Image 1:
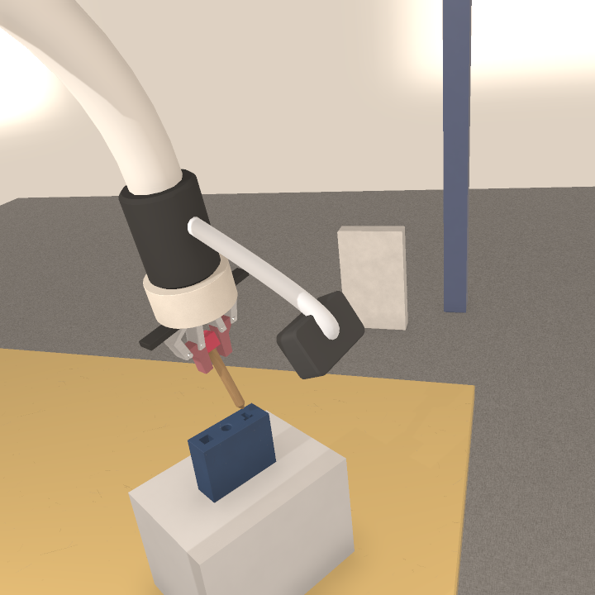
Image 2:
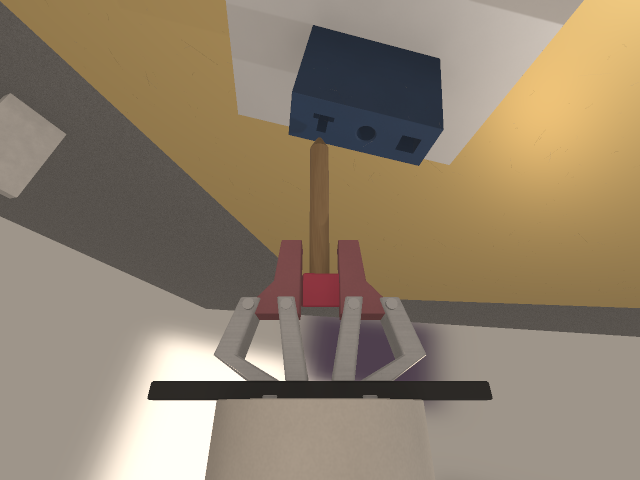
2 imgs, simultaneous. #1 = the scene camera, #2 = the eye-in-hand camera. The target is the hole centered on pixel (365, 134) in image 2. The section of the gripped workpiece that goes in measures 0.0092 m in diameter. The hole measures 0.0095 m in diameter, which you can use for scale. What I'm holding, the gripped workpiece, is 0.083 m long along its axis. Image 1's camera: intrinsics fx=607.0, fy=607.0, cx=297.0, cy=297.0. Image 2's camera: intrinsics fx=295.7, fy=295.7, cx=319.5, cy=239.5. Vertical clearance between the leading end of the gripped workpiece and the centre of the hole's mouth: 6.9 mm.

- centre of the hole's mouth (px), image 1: (226, 427)
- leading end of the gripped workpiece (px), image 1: (242, 408)
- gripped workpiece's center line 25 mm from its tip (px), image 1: (231, 387)
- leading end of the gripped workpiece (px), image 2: (319, 138)
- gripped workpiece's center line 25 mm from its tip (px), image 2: (319, 184)
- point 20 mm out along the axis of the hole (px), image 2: (362, 163)
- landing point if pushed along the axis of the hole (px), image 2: (321, 128)
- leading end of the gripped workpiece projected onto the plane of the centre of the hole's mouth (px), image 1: (243, 414)
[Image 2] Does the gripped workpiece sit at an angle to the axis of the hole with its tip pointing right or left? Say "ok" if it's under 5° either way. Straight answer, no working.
left
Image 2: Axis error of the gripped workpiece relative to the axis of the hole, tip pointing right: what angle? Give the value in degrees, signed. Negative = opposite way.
-9.7
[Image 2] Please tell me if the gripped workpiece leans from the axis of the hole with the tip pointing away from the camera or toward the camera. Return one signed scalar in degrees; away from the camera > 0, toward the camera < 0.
-15.0
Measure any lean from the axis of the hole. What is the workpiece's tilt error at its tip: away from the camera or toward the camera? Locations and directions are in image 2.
The tip is off by 15.0° toward the camera.
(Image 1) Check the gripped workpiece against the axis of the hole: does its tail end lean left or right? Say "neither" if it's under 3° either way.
left
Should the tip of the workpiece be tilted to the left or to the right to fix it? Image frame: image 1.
The tip should be tilted to the left.
